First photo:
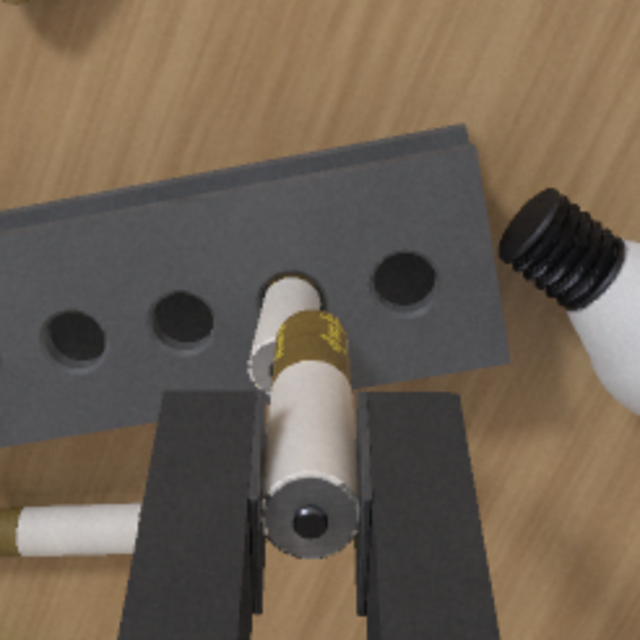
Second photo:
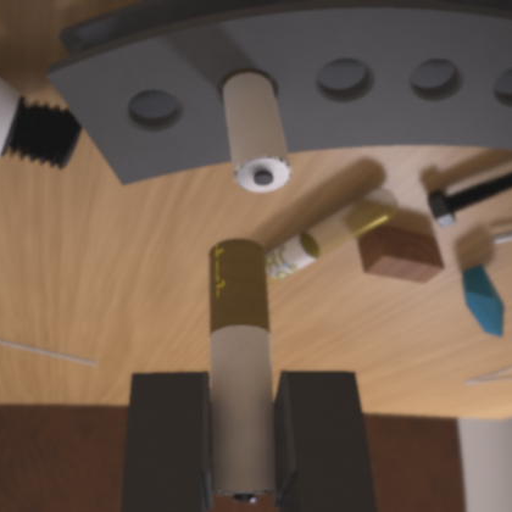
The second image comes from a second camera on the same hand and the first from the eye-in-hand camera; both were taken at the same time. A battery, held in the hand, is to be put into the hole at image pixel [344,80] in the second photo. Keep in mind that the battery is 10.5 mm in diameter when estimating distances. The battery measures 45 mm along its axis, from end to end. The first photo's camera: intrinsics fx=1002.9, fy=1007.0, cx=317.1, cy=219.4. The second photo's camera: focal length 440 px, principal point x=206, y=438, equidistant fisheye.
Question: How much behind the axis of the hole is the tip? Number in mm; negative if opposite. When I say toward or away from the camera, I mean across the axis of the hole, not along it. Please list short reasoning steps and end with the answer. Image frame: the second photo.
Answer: The second photo: tip at x=236, y=252, hole at x=344, y=80
The first photo: tip at x=311, y=341, hole at x=181, y=323
Let g be the gap along the axis, d the offset away from the second photo's camera, and s the offset to the right in the second photo
s ≈ -28.8 mm
In the second photo it looks 23.0 mm out along the axis: 0.62 g + 0.77 d + 0.17 s = 23.0
In the first photo it looks -4.8 mm out along the axis: 0.43 g - 0.7 d + 0.58 s = -4.8
Solving: g = 37.5 mm, d = 6.0 mm
Answer: 6.0
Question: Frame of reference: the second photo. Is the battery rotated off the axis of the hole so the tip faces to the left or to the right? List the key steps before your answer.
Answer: Tip at x=236, y=252
30 mm back along its center line: x=242, y=408
If it were straight, that would be at x=250, y=408
The difference has a component of 7.5 px to the left
At about 5.91 px/mm, that's 7.5 / 5.91 = 1.3 mm
Its rear end leans asin(1.3 / 30) = 2° that way, so its tip points to the right
Answer: Right
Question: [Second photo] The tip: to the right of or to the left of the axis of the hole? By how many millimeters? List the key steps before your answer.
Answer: Tip at x=236, y=252, hole at x=344, y=80
Gap along the axis ≈ 37.7 mm
Pushed straight in, it lands at x=222, y=122
Its miss has a component of 130.3 px to the left
Scale that way ≈ 4.52 px/mm
Offset = 130.3 / 4.52 = 28.8 mm
Answer: 28.8 mm left
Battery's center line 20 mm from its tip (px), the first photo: x=311, y=407
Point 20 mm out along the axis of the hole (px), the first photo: x=161, y=371
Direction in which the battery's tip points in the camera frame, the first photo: [0.00, -0.30, 0.95]
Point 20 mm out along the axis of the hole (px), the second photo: x=368, y=139
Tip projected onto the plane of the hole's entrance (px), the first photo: x=321, y=255
